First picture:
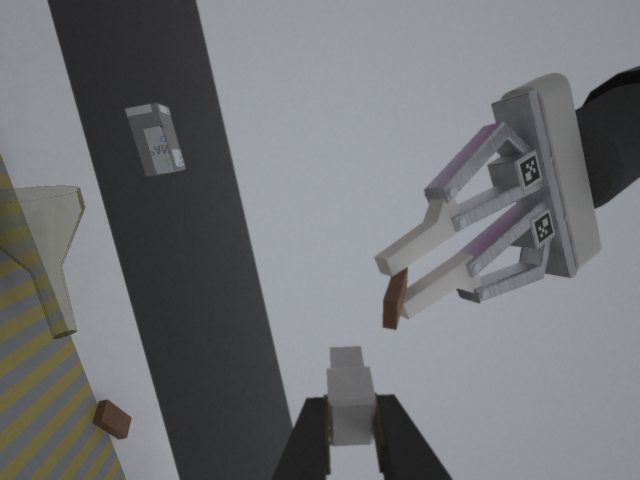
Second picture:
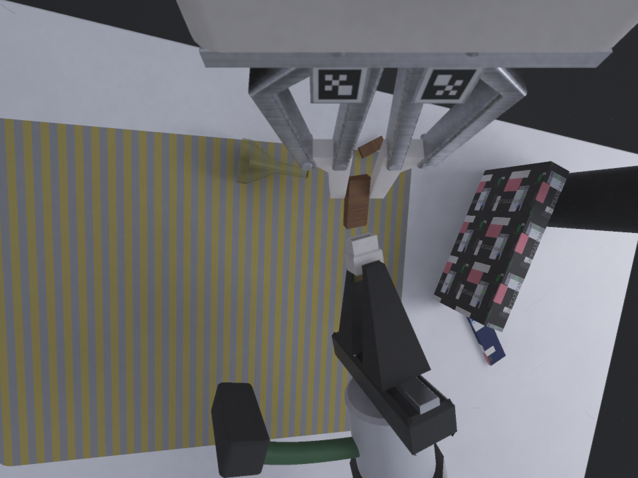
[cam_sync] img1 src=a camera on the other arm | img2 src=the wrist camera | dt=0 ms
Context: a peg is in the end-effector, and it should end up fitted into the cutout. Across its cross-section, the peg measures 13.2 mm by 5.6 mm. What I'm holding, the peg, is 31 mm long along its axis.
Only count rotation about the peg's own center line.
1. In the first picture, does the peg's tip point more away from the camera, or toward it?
toward

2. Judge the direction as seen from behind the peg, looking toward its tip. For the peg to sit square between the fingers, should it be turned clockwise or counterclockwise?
clockwise

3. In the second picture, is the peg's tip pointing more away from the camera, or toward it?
away
